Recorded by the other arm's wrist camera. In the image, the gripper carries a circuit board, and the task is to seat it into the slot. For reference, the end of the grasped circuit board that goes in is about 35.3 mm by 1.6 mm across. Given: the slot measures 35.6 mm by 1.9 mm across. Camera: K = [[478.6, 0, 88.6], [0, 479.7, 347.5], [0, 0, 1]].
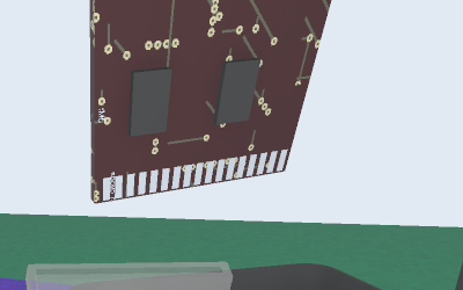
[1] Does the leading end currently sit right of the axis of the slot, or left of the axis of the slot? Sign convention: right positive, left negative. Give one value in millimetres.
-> 9.8

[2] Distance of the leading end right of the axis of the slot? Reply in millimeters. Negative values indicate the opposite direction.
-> 9.8

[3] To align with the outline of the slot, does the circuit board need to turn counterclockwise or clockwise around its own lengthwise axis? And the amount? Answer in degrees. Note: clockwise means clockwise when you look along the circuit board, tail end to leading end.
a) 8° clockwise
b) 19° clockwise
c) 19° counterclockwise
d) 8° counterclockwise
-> b

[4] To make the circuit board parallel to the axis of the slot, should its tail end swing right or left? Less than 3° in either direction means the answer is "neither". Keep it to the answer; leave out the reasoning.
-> neither
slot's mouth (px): (128, 270)
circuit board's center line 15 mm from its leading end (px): (206, 86)
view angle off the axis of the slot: 56°
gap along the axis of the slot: 16.9 mm
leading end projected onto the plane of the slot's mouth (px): (180, 270)
